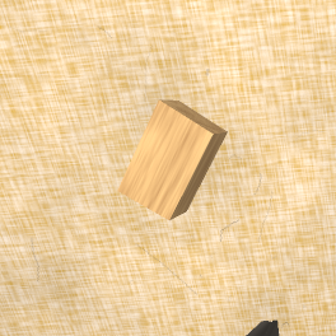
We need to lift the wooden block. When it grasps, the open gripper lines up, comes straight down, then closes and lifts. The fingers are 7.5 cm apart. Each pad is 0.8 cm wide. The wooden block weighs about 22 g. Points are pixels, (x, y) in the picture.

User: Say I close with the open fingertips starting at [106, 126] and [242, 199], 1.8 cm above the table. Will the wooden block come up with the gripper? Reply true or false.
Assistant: true
